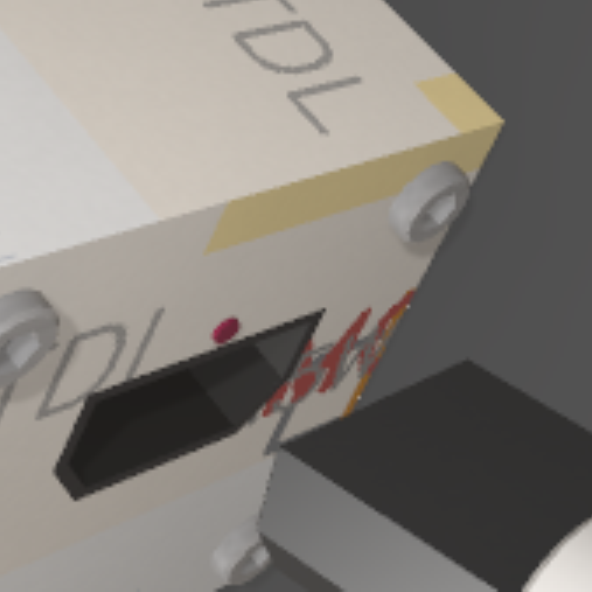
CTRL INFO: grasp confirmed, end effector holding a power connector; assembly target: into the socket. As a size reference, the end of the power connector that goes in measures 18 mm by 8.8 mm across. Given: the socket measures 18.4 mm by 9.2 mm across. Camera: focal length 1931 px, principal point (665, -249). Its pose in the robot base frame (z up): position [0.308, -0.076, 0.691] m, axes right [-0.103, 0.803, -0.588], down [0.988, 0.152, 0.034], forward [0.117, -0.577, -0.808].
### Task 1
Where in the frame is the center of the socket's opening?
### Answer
(185, 408)
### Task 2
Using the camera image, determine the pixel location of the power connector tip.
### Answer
(358, 463)
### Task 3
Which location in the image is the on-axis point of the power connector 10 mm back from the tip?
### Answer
(487, 546)
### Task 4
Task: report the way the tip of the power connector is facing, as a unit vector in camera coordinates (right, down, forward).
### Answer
[-0.82, -0.31, 0.48]
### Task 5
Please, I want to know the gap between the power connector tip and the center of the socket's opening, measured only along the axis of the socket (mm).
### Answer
15.1
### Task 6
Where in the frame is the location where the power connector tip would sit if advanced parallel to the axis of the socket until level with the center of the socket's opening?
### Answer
(215, 291)
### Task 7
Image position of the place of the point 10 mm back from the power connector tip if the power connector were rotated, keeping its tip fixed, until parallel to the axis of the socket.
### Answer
(463, 588)
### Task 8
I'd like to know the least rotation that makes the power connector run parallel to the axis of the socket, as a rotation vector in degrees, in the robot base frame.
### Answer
[5, -2, -15]
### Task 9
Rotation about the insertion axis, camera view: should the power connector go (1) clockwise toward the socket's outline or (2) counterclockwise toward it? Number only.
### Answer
2
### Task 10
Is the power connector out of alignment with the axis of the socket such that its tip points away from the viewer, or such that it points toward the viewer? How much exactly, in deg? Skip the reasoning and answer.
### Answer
8° away
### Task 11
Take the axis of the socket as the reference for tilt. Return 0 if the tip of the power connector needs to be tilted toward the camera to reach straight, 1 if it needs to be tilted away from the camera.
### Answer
0
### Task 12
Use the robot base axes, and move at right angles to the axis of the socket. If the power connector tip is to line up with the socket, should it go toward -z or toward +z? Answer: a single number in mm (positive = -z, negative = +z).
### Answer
2.7
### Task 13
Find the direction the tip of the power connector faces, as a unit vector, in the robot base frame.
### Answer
[-0.16, -0.98, 0.09]
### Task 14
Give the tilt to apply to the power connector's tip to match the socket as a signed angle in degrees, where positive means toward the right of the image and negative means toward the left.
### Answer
+14°
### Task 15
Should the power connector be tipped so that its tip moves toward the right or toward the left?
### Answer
Its tip should move toward the right.
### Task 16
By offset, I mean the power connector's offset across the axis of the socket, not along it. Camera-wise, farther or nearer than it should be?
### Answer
Nearer
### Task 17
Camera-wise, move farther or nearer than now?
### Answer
Farther
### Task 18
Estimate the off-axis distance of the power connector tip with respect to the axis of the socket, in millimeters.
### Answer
12.0
